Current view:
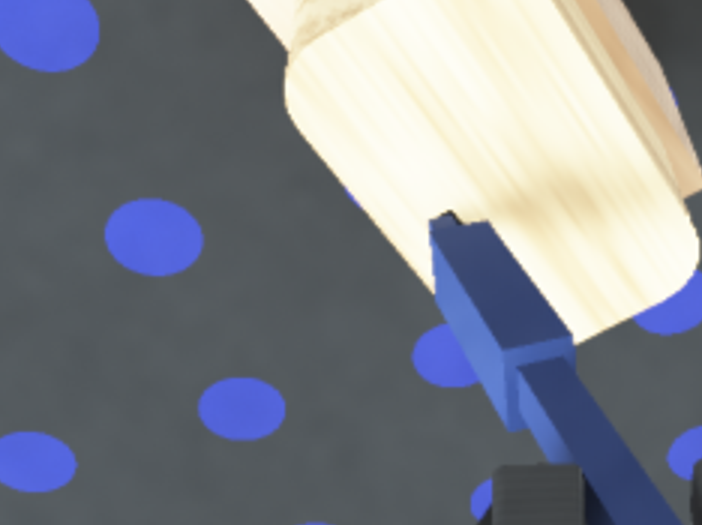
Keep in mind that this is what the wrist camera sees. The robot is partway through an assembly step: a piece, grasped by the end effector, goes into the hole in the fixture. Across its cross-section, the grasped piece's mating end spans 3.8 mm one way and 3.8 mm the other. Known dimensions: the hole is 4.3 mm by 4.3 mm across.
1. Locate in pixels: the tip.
(440, 227)
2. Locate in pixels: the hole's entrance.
(447, 224)
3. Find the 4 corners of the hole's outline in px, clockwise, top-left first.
(427, 221), (451, 208), (466, 227), (442, 240)
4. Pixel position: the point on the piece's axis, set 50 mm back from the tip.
(545, 389)
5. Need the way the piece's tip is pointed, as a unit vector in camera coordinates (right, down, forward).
[-0.31, -0.35, 0.89]
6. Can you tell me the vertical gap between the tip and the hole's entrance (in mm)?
1.6 mm
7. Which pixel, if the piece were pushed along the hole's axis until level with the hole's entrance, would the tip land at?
(439, 221)
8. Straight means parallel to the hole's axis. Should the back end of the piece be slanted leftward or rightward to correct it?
It should be slanted leftward.
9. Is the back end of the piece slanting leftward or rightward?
It slants rightward.
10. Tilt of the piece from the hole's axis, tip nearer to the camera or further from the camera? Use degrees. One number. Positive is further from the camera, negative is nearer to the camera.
12
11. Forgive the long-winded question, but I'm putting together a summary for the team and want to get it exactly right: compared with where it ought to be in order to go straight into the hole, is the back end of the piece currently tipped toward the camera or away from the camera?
Toward
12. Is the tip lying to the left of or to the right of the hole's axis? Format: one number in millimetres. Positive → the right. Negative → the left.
-1.1
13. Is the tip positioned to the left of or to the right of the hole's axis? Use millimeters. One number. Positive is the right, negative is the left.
-1.1
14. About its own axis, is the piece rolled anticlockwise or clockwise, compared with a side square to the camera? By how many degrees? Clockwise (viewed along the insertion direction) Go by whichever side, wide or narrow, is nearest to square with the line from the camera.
Hard to tell from this view: probably between 31° clockwise and 4° anticlockwise. I'd look again from closer, or from another side.
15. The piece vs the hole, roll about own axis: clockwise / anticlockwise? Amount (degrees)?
Can't tell exactly from this view: probably between 51° clockwise and 17° clockwise. A closer look or another angle would help.
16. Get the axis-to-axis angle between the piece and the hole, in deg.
17°
